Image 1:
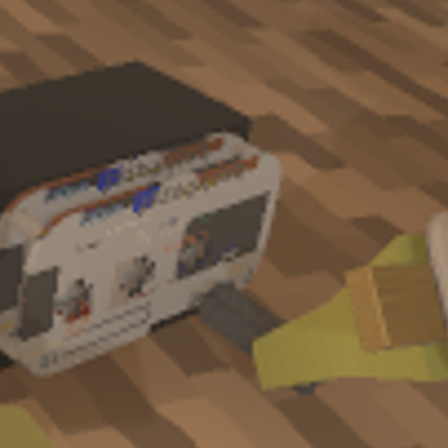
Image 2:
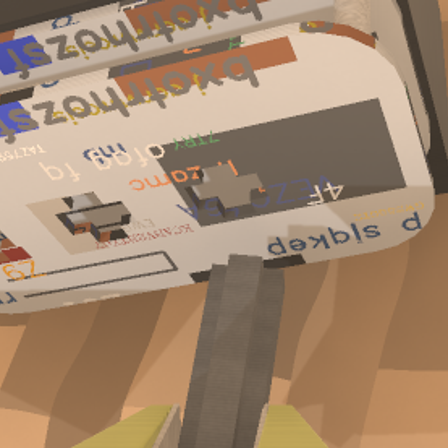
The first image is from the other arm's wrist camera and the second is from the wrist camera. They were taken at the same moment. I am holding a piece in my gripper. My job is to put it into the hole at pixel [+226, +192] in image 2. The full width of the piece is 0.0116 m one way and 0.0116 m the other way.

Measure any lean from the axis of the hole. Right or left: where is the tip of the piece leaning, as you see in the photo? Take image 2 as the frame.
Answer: right
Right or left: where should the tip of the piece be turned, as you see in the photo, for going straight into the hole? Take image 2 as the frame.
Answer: left
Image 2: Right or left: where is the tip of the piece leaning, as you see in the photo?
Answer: right
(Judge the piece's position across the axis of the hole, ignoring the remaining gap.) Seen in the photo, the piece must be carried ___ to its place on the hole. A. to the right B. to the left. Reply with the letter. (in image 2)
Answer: B
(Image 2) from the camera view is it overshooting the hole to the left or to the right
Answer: to the right
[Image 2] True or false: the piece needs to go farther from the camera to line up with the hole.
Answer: False
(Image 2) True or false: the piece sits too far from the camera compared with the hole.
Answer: True
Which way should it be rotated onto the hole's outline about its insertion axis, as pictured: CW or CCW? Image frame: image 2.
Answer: CCW
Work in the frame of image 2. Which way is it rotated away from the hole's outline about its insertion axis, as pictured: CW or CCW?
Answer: CW
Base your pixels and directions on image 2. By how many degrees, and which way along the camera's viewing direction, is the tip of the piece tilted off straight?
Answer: 2° toward the camera
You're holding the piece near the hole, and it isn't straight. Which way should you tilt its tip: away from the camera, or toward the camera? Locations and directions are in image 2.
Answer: away
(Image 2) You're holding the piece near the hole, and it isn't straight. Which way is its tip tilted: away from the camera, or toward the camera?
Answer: toward
